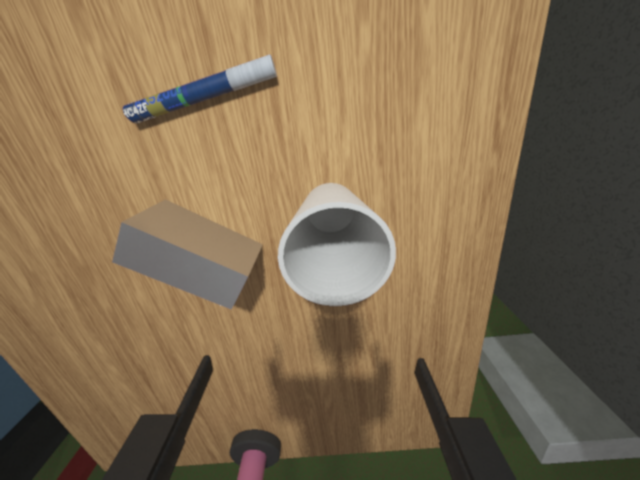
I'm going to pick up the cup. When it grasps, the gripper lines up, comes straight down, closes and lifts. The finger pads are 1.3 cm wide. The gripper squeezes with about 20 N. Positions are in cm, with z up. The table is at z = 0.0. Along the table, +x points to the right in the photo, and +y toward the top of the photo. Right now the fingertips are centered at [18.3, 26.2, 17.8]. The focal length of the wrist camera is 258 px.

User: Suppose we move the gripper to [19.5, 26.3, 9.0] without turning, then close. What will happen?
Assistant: It's held firmly, and lifts cleanly.
